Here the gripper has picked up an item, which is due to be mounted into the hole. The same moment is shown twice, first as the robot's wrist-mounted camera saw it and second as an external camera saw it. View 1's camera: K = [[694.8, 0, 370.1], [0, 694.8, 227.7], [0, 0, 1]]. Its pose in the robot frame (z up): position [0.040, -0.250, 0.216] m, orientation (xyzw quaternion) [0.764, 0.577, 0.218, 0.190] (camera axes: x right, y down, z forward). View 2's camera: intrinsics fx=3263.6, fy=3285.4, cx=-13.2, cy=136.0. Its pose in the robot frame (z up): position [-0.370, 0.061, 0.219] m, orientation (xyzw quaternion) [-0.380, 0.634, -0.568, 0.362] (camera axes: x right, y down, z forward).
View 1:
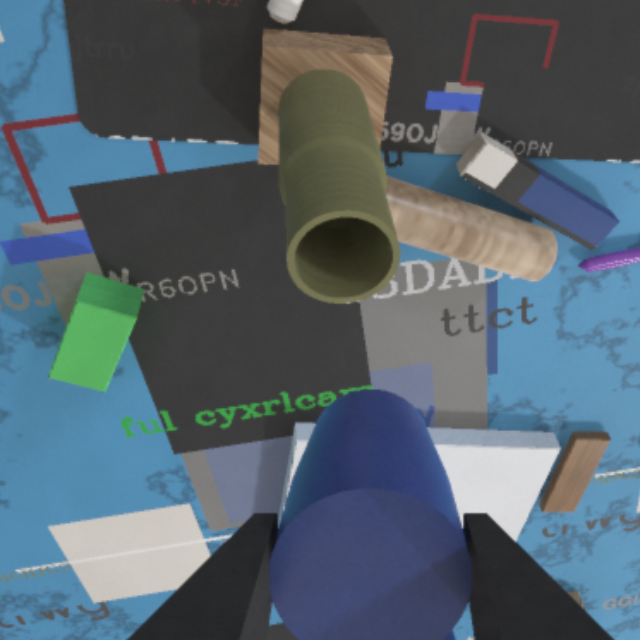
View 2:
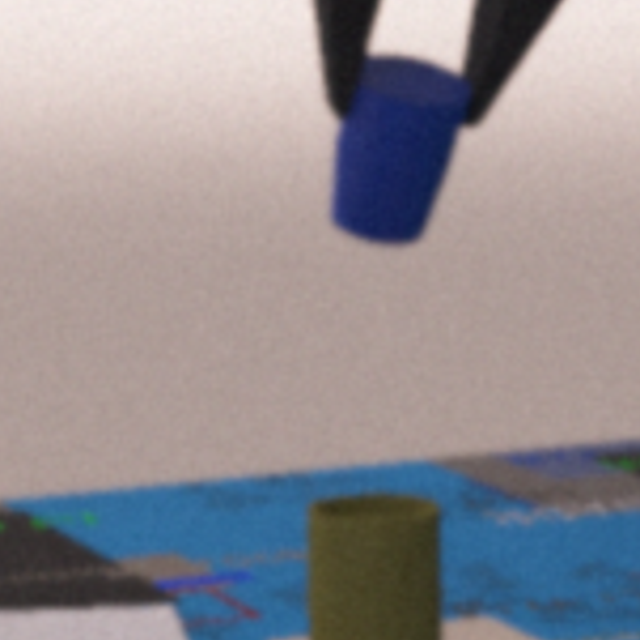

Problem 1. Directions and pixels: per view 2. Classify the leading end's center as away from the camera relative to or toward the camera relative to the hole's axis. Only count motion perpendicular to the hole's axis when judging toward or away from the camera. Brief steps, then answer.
View 2: leading end at (376, 223), hole at (373, 507)
View 1: leading end at (370, 442), hole at (344, 259)
Let g be the gap along the axis, d the offset away from view 2's camera, and s the offset to the right in view 2
s ≈ 1.5 mm
In view 2 it looks 50.5 mm out along the axis: 0.98 g + 0.21 d = 50.5
In view 1 it looks 27.6 mm out along the axis: 0.58 g + 0.74 d - 0.34 s = 27.6
Solving: g = 52.1 mm, d = -2.9 mm
So: Toward
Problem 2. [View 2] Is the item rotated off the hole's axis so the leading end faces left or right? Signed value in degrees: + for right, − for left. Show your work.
Leading end at (376, 223)
20 mm back along its center line: (399, 122)
If it were straight, that would be at (374, 112)
The difference has a component of 24.3 px right
At about 5.63 px/mm, that's 24.3 / 5.63 = 4.3 mm
Its rear end leans asin(4.3 / 20) = 12° that way, so its leading end points left
So: -12
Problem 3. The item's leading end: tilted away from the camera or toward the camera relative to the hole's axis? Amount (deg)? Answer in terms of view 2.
17° away
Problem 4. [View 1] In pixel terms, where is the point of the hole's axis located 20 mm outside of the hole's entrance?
(352, 319)
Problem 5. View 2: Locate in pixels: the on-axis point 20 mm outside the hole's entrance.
(371, 398)
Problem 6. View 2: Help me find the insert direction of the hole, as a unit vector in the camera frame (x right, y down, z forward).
[0.03, 1.00, 0.09]
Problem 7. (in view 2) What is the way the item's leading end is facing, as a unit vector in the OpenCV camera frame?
[-0.16, 0.90, 0.40]
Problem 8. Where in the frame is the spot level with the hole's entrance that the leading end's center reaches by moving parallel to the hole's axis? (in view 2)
(381, 510)
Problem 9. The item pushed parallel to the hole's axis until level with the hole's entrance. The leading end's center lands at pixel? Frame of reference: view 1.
(342, 245)
